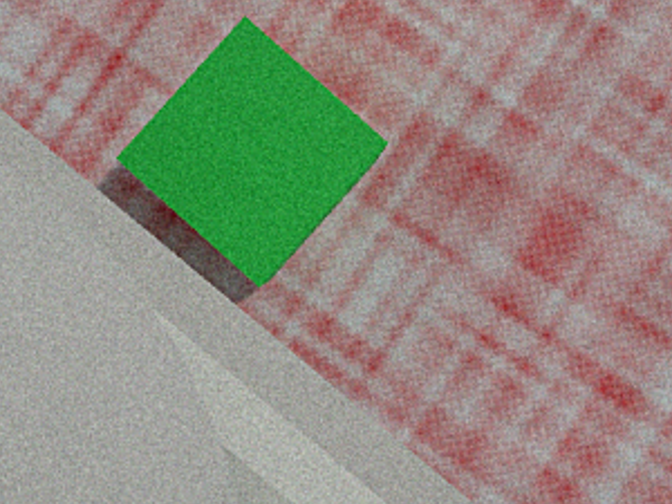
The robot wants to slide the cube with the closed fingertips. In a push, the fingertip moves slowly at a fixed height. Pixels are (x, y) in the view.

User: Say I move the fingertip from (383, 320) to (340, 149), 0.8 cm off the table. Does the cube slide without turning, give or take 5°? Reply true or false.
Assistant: false
